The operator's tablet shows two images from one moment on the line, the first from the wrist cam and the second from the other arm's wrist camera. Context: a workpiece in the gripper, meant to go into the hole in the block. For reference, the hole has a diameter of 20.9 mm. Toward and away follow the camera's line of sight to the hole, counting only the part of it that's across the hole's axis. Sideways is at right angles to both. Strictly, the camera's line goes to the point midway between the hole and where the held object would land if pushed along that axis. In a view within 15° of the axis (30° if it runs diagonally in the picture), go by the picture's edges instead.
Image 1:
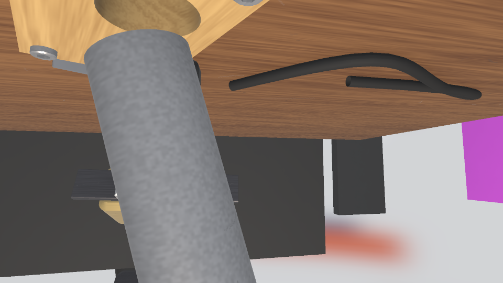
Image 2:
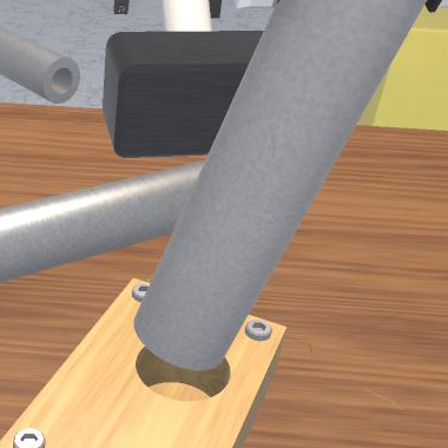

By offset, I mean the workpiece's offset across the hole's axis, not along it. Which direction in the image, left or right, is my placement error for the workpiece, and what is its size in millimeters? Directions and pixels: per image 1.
Left, 1.7 mm

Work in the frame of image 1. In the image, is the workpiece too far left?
Yes

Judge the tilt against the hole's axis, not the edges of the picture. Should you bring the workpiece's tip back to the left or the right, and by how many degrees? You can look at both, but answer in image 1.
The right, 15.5°

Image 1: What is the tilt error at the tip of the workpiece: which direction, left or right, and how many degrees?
Left, 15.5°

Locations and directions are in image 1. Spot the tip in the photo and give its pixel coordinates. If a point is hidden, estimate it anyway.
(140, 56)

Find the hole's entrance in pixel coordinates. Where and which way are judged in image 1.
(150, 15)

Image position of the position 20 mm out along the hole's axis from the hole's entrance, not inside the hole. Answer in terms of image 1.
(146, 108)

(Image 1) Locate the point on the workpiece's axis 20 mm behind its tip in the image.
(164, 148)

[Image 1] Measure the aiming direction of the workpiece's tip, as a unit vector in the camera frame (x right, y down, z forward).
[-0.28, -0.95, 0.09]

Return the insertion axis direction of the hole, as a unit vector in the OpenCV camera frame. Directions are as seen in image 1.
[0.00, -0.99, 0.11]

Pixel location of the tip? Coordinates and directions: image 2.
(179, 336)

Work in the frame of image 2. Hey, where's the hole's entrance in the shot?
(182, 366)

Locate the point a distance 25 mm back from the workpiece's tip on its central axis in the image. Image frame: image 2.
(228, 239)

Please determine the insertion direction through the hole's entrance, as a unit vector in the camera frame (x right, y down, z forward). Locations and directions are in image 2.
[-0.04, 0.80, 0.60]

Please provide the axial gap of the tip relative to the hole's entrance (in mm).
9.0 mm

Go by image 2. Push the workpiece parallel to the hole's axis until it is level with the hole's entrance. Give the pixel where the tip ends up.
(175, 367)

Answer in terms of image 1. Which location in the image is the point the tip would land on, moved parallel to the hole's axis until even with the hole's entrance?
(141, 15)
